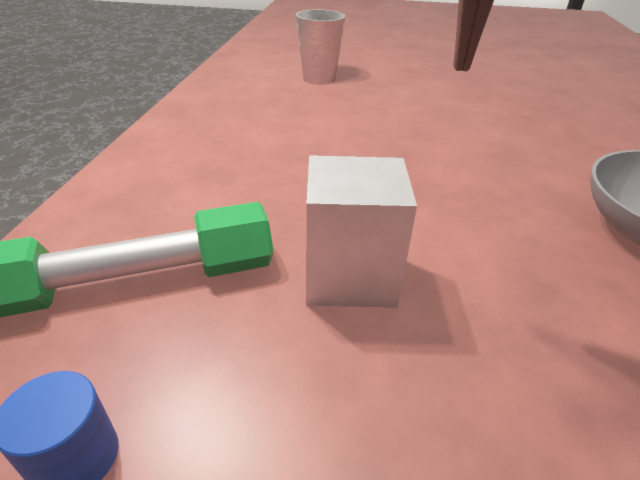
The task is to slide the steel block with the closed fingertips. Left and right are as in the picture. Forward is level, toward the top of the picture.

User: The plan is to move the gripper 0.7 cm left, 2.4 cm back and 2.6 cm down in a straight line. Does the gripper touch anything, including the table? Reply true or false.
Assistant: false
